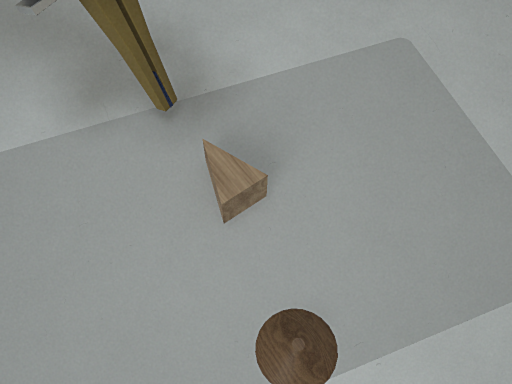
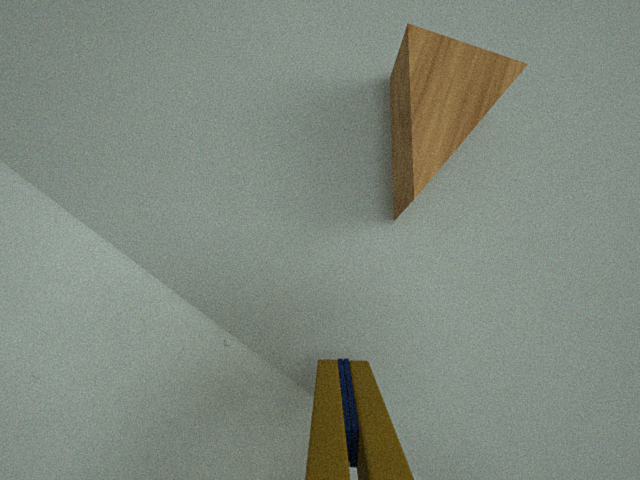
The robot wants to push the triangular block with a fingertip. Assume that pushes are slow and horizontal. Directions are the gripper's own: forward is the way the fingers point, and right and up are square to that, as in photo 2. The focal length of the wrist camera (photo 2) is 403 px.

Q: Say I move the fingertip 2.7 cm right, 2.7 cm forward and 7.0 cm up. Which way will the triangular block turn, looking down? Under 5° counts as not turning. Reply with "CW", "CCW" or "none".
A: none

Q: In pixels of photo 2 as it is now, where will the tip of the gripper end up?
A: [420, 161]

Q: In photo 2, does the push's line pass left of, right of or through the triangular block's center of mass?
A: Through it
